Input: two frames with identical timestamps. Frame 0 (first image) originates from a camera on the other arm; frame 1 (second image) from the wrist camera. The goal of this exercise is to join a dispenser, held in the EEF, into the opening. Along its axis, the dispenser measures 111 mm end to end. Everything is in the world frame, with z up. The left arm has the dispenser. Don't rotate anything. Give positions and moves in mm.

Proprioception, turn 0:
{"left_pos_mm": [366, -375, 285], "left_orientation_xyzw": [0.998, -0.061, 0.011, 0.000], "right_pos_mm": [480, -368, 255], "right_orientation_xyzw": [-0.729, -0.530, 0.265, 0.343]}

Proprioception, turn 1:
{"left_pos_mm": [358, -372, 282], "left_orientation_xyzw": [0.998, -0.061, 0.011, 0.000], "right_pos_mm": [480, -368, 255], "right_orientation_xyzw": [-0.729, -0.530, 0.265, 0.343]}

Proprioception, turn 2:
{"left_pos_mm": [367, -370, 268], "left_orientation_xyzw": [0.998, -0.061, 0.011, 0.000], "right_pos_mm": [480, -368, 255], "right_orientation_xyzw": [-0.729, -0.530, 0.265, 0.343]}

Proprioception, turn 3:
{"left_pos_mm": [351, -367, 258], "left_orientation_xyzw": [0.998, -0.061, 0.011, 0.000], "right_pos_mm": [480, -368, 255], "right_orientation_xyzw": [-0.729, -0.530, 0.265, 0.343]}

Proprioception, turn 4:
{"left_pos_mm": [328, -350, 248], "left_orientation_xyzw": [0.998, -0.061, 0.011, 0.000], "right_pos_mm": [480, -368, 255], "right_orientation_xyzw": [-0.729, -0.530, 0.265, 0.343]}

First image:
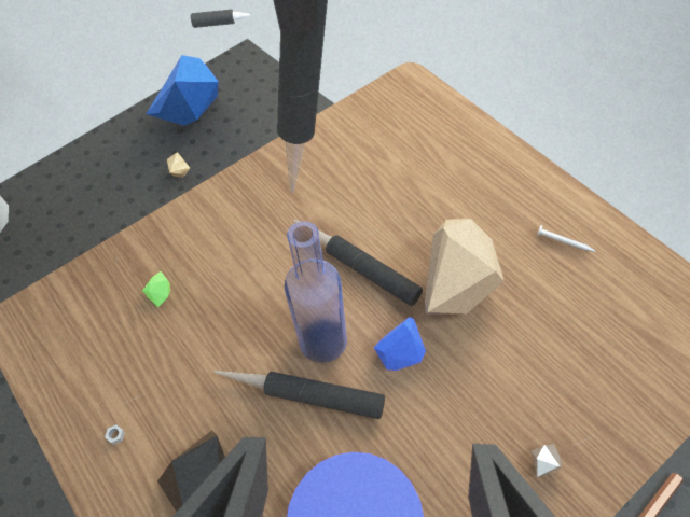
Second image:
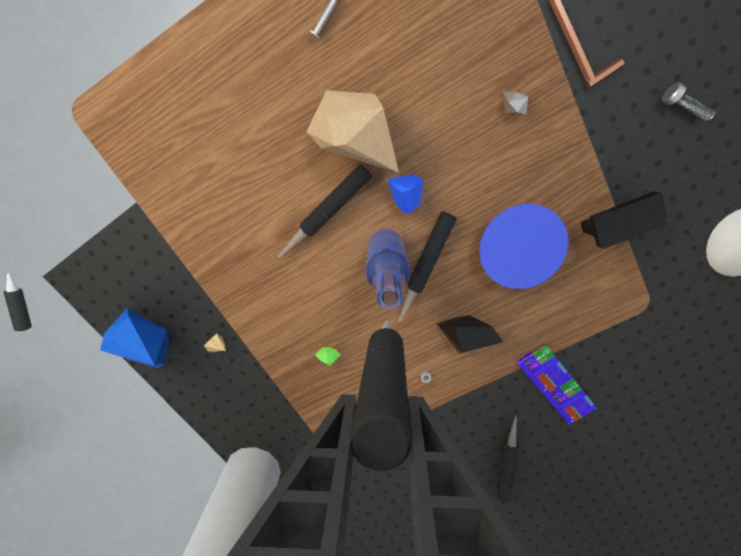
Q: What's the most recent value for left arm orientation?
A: [0.998, -0.061, 0.011, 0.000]
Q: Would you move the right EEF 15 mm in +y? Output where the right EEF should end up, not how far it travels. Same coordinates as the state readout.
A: [480, -353, 255]
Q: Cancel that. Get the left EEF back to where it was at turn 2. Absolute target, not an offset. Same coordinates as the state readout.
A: [367, -370, 268]
